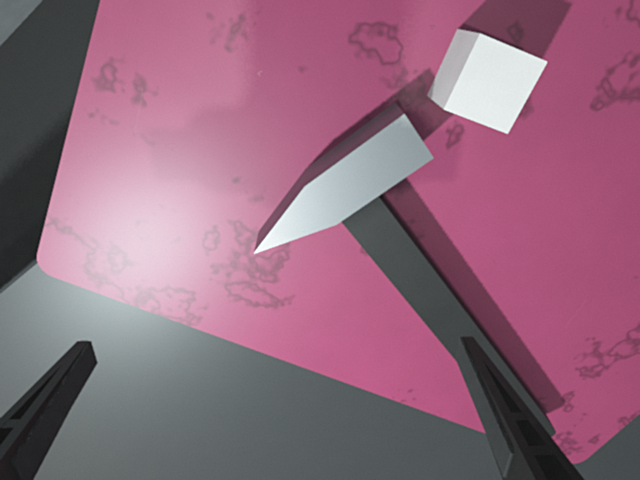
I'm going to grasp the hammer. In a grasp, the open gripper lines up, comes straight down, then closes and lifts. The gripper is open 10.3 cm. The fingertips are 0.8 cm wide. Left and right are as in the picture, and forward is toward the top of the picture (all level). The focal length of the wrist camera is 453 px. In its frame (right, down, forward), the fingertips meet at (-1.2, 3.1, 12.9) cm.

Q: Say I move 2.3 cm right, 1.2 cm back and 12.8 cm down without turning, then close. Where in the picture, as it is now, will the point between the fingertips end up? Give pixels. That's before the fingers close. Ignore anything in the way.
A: (336, 206)

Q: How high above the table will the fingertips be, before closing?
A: 1.7 cm

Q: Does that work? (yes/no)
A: no
